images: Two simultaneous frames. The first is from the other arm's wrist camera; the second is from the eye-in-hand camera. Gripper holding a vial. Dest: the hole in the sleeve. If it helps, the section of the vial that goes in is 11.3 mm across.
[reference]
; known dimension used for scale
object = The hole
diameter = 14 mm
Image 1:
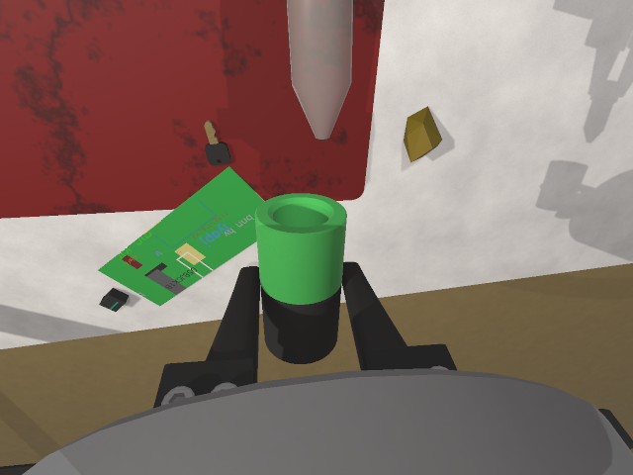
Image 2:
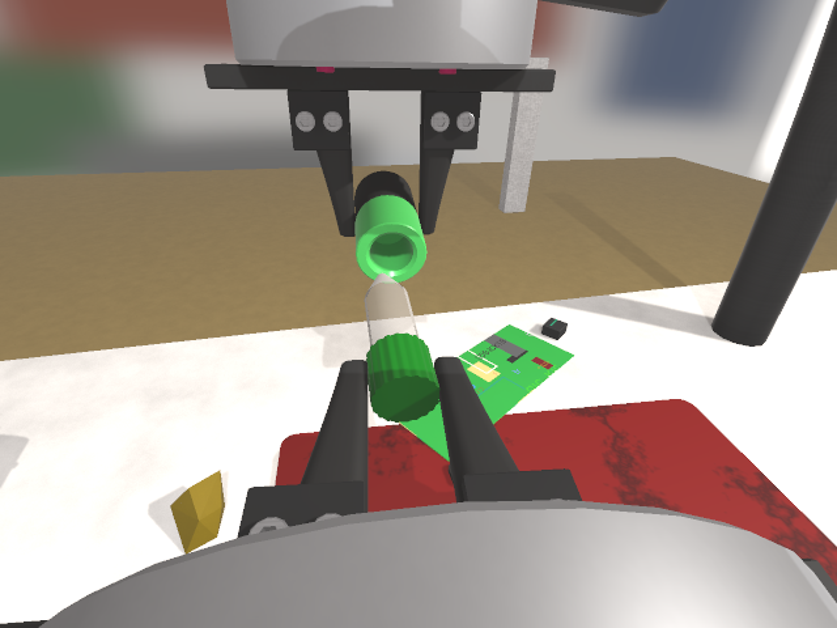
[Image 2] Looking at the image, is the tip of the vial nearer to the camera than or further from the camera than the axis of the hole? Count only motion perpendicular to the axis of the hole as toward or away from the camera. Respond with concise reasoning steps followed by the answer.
Image 2: tip at (382, 277), hole at (391, 255)
Image 1: tip at (322, 137), hole at (301, 210)
Let g be the gap along the axis, d the offset away from image 2's camera, and s the offset to the right in image 2
s ≈ -3.6 mm
In image 2 it looks 5.7 mm out along the axis: 0.52 g + 0.85 d + 0.02 s = 5.7
In image 1 it looks 15.1 mm out along the axis: 0.9 g + 0.44 d - 0.08 s = 15.1
Solving: g = 18.7 mm, d = -4.7 mm
Answer: Nearer
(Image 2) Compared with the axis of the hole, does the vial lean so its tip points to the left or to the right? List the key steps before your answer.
Tip at (382, 277)
30 mm back along its center line: (397, 353)
If it were straight, that would be at (390, 353)
The difference has a component of 6.9 px to the right
At about 4.51 px/mm, that's 6.9 / 4.51 = 1.5 mm
Its back end leans asin(1.5 / 30) = 3° that way, so its tip points to the left
Answer: Left
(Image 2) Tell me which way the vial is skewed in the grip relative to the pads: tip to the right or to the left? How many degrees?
5 degrees left
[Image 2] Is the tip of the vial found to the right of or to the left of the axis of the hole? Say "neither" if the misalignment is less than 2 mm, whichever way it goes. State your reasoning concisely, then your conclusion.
Tip at (382, 277), hole at (391, 255)
Gap along the axis ≈ 18.9 mm
Pushed straight in, it lands at (378, 243)
Its miss has a component of 11.6 px to the left
Scale that way ≈ 3.2 px/mm
Offset = 11.6 / 3.2 = 3.6 mm
Answer: Left
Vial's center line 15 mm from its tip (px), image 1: (320, 54)
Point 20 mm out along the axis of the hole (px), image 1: (301, 127)
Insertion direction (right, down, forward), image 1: [-0.02, 0.86, 0.50]
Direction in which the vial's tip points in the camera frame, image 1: [0.04, 0.86, 0.50]
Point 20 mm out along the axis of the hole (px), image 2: (397, 292)
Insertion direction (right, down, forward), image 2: [-0.11, -0.61, 0.78]
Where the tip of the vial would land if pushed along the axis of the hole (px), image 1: (320, 218)
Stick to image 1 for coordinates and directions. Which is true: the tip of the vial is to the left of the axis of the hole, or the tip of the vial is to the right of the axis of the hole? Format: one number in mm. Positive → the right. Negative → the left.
4.6
